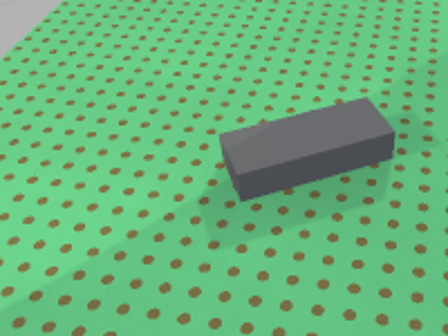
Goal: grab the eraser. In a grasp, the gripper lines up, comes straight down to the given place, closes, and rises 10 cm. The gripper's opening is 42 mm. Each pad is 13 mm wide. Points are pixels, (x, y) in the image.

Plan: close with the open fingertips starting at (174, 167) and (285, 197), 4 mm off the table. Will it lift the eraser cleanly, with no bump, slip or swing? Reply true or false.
false
